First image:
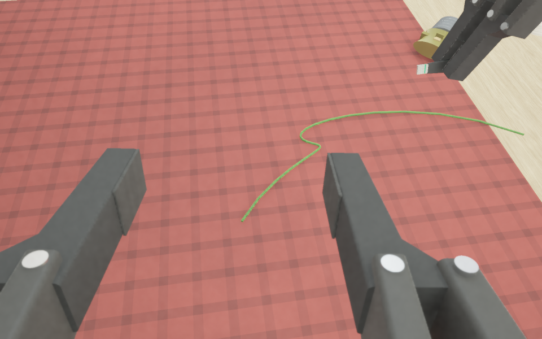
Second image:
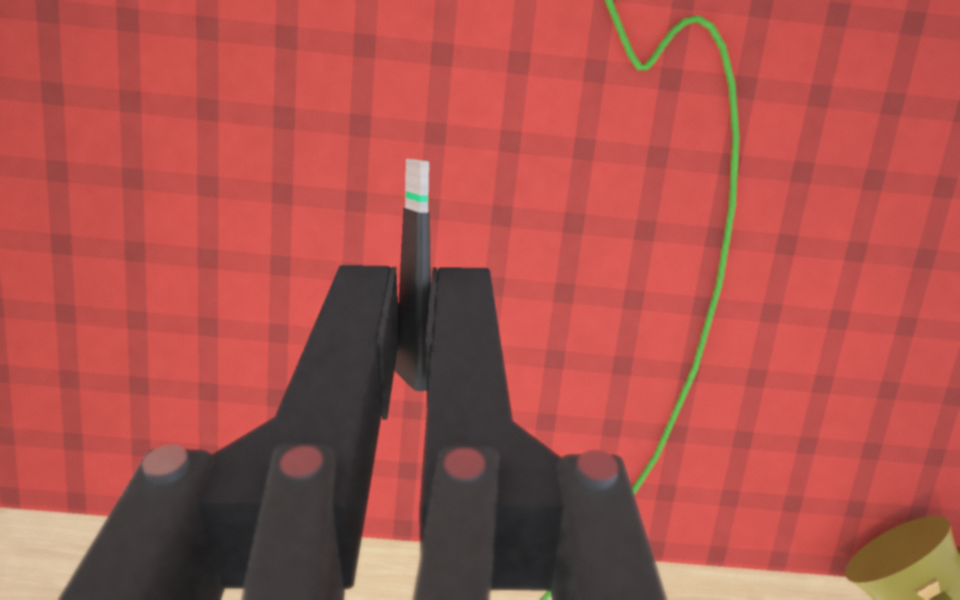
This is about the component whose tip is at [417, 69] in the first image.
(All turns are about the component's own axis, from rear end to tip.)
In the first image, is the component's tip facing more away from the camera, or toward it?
toward
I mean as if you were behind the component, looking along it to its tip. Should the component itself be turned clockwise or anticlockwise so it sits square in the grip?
anticlockwise
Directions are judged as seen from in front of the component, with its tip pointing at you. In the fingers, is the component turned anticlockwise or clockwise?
anticlockwise
